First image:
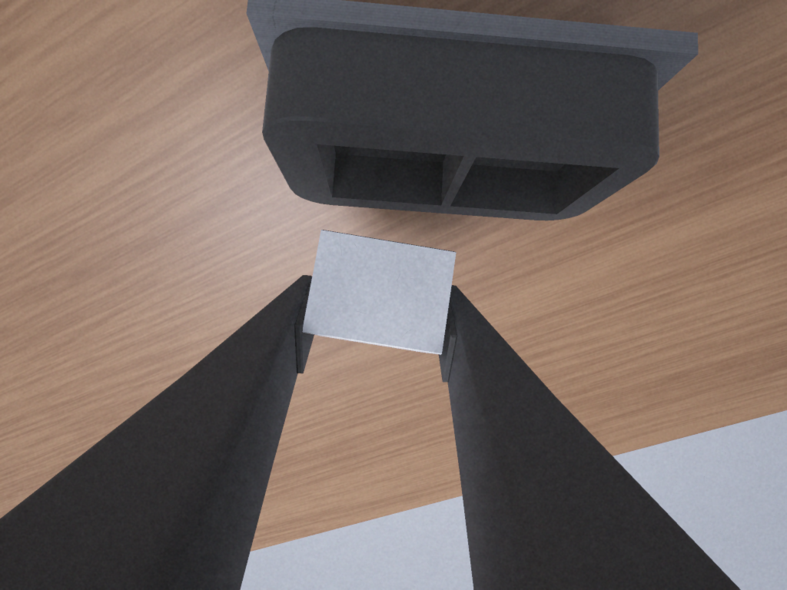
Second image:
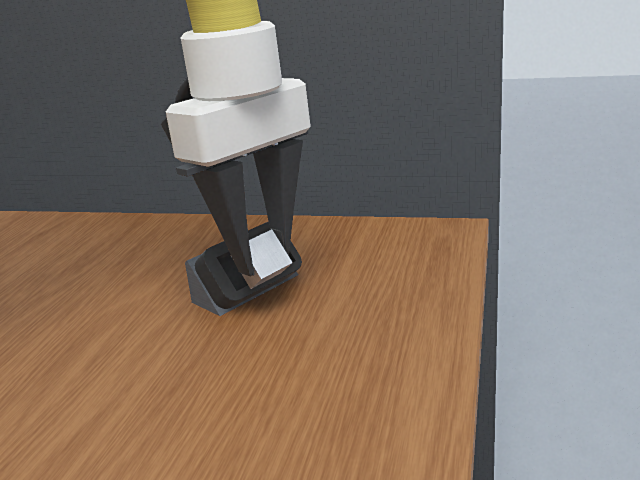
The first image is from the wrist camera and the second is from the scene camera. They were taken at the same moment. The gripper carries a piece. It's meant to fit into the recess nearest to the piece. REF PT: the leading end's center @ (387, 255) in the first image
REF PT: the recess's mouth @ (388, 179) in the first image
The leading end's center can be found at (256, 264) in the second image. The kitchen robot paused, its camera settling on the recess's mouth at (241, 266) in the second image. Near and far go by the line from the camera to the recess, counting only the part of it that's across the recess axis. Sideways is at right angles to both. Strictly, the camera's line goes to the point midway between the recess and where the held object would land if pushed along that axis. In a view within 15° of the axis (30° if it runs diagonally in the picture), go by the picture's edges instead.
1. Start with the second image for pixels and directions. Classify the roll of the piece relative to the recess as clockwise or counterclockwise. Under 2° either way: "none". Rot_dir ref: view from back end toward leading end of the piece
none
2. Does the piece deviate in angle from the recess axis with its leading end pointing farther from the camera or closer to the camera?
Farther
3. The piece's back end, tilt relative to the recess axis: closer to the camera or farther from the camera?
Closer
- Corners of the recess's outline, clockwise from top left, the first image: (316, 144), (463, 155), (441, 205), (332, 197)
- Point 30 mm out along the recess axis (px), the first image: (381, 281)
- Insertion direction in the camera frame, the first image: [0.06, -0.99, 0.13]
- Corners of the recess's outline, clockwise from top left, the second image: (216, 257), (246, 243), (266, 276), (236, 291)
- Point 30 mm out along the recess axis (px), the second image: (255, 253)
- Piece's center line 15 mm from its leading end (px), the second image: (262, 258)
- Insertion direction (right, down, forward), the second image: [-0.49, 0.42, 0.76]
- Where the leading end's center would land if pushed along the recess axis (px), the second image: (246, 273)
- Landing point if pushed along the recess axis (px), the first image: (391, 189)
